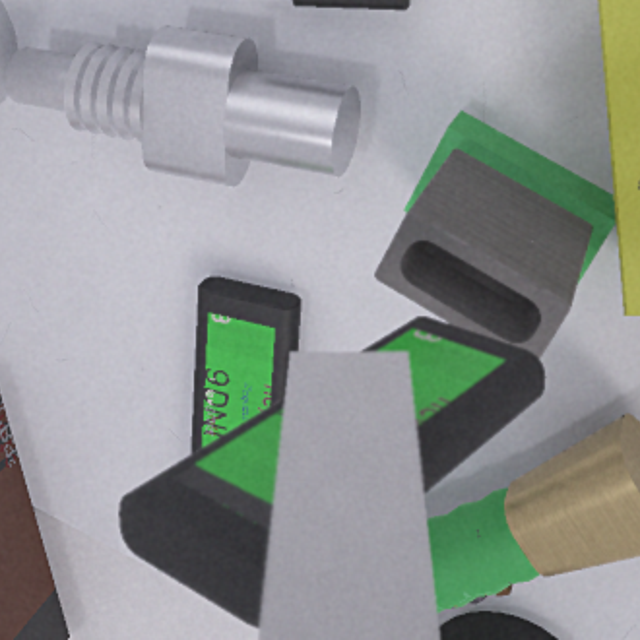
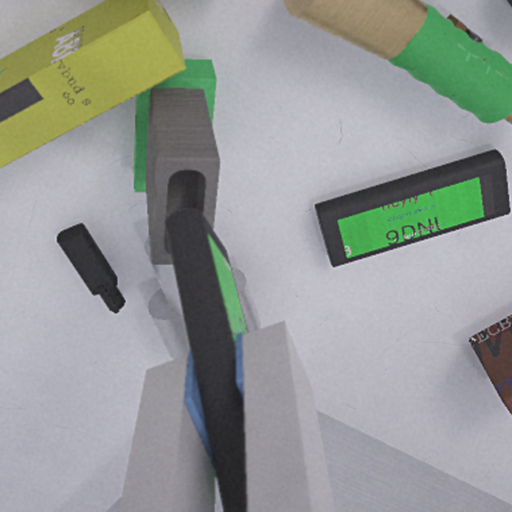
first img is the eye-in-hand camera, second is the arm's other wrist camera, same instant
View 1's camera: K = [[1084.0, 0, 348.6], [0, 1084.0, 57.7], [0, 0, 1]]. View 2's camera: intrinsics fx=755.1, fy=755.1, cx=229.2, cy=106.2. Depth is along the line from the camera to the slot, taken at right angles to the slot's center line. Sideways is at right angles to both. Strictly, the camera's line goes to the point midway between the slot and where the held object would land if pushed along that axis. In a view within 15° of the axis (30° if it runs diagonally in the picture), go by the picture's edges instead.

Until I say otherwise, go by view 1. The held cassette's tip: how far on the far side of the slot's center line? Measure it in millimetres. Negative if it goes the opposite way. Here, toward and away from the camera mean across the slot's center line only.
+1.4

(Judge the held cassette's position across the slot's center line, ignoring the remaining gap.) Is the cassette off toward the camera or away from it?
away

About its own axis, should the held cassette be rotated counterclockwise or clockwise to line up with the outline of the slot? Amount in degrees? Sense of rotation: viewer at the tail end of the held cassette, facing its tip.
clockwise, 26°

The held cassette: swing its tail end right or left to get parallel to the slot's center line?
right

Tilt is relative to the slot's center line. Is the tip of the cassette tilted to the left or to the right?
The tip is tilted to the right.

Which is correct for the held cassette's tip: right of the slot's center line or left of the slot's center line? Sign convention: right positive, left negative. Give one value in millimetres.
+4.8

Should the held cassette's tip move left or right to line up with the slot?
left
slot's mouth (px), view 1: (469, 291)
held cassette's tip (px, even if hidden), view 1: (476, 355)
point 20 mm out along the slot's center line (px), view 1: (439, 352)
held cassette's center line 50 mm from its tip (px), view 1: (232, 528)
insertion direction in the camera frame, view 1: [0.31, -0.22, 0.92]
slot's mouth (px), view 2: (184, 214)
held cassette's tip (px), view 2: (196, 236)
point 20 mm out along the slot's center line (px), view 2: (192, 274)
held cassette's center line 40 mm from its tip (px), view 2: (243, 436)
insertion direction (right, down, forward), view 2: [-0.13, -0.47, 0.87]
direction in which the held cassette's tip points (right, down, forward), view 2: [-0.23, -0.73, 0.65]
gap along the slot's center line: 14.1 mm
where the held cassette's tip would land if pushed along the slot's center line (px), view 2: (190, 196)
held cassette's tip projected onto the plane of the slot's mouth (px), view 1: (494, 312)

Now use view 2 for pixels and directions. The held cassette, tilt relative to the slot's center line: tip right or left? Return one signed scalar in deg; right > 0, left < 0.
-4

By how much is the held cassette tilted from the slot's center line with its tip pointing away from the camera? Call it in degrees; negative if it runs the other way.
-20

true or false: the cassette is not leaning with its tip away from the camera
true
